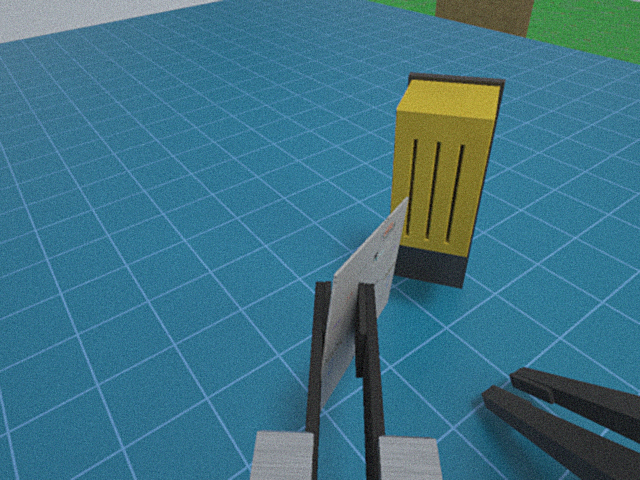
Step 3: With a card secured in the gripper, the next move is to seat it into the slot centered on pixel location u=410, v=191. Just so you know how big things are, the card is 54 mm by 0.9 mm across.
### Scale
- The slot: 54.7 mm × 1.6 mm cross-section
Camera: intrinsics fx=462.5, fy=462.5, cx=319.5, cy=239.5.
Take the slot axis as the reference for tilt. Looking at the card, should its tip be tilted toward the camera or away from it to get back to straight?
toward

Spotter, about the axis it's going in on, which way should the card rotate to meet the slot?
Counterclockwise

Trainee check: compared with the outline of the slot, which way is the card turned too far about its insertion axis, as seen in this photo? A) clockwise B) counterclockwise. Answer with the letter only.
A

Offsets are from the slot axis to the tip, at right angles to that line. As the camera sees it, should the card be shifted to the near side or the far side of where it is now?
the near side

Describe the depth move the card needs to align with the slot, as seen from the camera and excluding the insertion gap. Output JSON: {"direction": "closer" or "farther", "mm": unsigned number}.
{"direction": "closer", "mm": 16}

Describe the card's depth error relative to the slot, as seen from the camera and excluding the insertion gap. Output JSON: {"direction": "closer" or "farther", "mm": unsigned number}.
{"direction": "farther", "mm": 16}

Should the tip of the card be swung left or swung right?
It should be swung left.

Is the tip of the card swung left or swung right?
It's swung right.

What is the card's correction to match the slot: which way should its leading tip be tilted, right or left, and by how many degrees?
Left, 7 degrees
